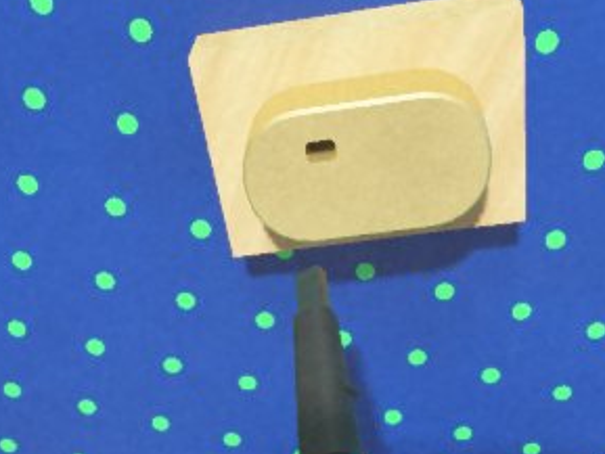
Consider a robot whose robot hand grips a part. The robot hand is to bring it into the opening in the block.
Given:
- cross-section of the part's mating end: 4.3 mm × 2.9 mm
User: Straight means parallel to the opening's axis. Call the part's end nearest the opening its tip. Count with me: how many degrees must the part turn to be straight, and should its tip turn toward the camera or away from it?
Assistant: 18 degrees, away from the camera.
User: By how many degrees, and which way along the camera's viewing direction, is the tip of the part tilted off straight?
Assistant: 18° toward the camera
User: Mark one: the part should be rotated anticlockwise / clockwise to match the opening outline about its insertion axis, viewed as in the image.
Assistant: clockwise
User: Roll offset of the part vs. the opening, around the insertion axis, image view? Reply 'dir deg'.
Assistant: ccw 24
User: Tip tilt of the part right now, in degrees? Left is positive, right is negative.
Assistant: +8°
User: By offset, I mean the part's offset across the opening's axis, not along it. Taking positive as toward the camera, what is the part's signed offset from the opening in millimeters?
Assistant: -9.0 mm
